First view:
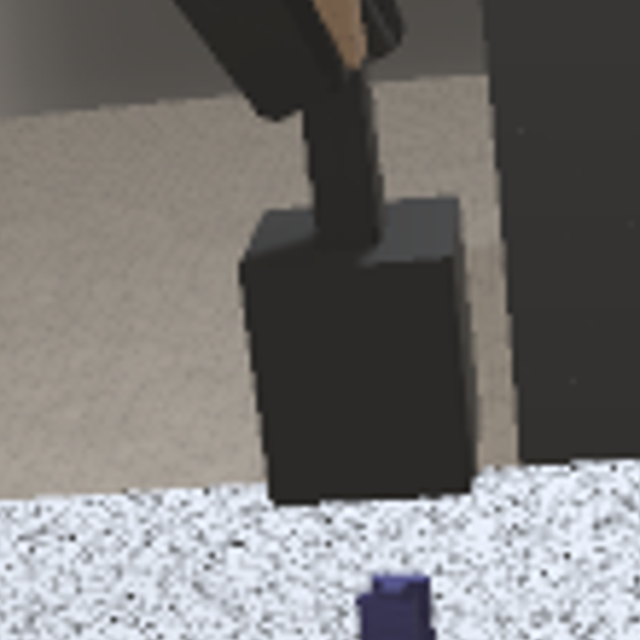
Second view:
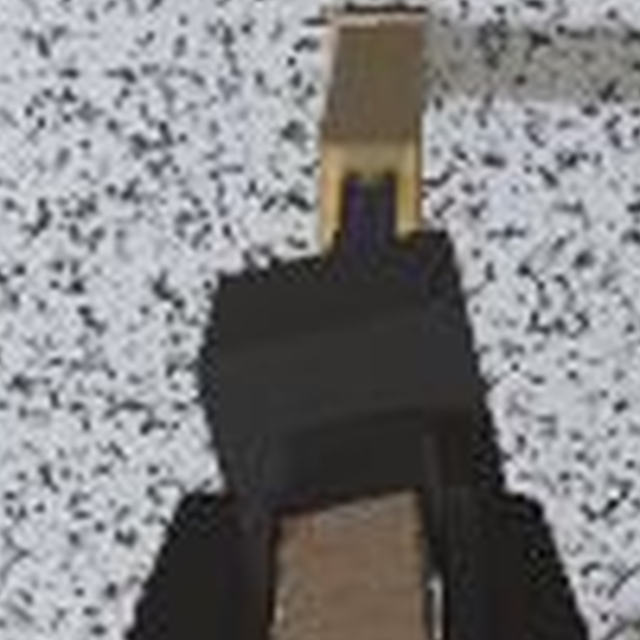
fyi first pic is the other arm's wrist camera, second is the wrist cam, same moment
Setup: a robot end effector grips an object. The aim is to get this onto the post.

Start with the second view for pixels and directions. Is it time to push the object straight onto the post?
No. Turn the object 13.7° clockwise, as seen from its back end. Then slide it straight on.

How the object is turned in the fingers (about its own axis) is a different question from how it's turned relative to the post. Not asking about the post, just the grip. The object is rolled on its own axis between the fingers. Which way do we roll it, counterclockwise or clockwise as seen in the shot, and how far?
Clockwise, 13.7°

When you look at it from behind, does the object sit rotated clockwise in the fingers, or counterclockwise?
counterclockwise
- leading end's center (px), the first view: [378, 460]
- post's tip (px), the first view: [392, 586]
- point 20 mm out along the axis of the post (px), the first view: [370, 369]
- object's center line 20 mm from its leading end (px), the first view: [352, 233]
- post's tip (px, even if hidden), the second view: [361, 316]
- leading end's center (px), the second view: [357, 363]
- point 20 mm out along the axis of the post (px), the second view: [356, 397]
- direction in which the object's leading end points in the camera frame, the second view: [0.02, -0.30, 0.95]
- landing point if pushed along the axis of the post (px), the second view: [360, 318]
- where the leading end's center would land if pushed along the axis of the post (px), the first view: [391, 585]
